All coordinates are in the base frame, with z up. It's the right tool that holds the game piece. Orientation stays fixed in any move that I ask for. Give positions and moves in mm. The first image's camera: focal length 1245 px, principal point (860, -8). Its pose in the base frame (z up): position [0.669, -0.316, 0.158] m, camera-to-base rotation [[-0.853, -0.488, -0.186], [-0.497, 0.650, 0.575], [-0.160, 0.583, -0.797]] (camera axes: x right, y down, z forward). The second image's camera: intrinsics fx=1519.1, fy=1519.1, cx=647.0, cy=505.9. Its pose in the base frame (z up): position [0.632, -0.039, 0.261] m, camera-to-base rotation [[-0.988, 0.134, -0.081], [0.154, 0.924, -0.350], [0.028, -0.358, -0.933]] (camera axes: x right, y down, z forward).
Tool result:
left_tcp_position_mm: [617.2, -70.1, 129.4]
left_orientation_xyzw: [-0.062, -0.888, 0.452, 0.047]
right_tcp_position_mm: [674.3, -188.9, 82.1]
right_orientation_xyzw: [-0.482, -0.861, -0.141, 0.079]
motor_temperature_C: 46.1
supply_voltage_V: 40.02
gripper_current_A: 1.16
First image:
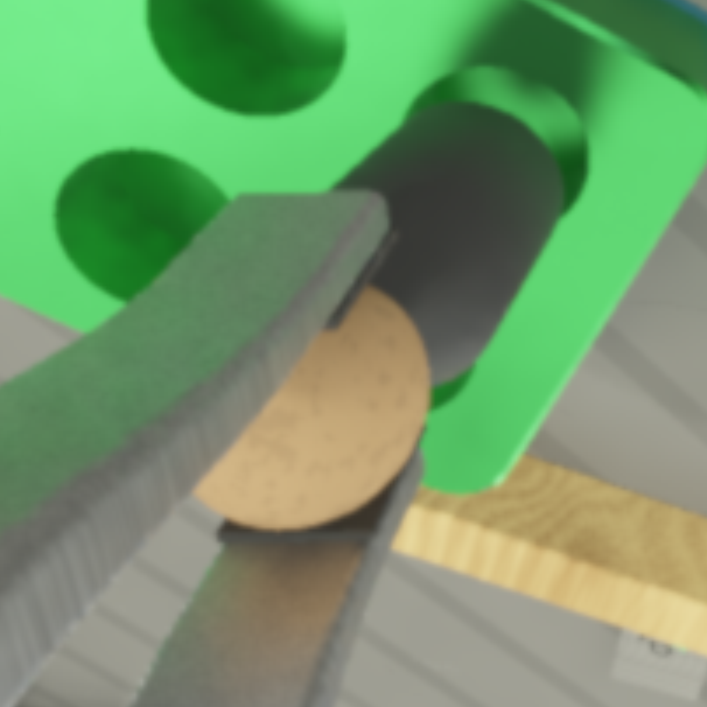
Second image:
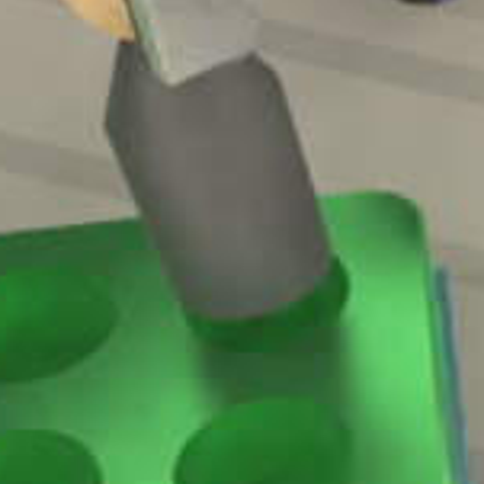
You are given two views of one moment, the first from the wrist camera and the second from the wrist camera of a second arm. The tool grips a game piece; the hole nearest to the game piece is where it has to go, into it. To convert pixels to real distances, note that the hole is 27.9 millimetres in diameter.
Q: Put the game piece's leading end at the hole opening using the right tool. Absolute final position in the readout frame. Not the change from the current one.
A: [673.8, -188.8, 74.4]
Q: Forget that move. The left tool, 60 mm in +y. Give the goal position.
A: [617.2, -10.1, 129.4]
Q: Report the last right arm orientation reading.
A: [-0.482, -0.861, -0.141, 0.079]
